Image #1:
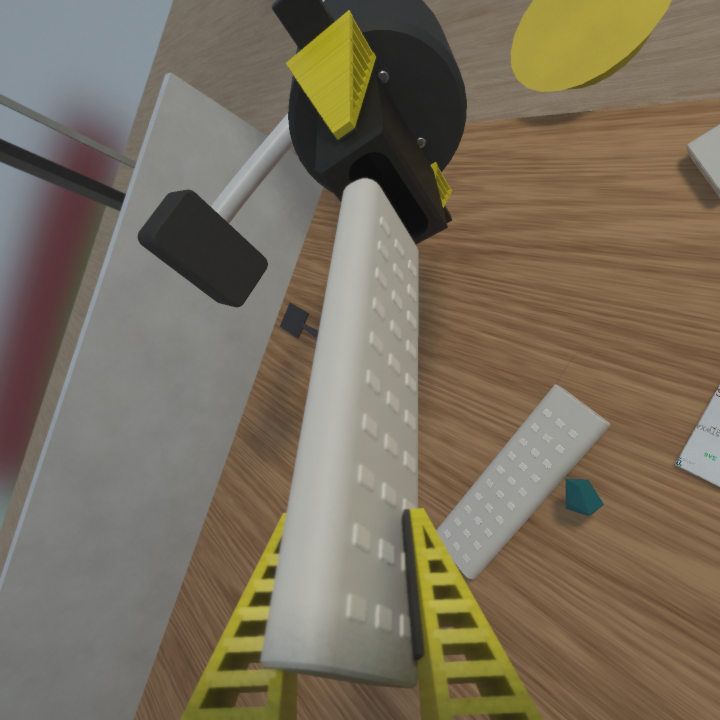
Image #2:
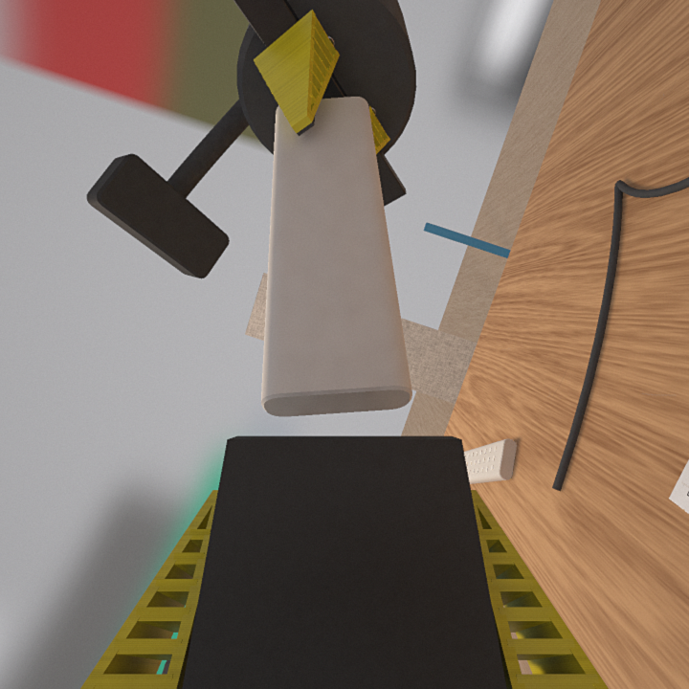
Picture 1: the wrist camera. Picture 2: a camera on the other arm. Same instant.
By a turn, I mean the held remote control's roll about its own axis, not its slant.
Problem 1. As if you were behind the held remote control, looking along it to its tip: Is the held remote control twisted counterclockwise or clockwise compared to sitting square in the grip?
Counterclockwise

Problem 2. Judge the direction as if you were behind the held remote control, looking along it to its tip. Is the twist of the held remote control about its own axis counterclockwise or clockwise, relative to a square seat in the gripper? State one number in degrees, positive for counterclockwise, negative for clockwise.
31

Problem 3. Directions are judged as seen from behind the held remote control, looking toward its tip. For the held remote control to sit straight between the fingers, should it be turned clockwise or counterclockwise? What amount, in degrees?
Clockwise, 31°

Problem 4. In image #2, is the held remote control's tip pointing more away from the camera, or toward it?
Toward

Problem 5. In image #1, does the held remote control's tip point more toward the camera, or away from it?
Away
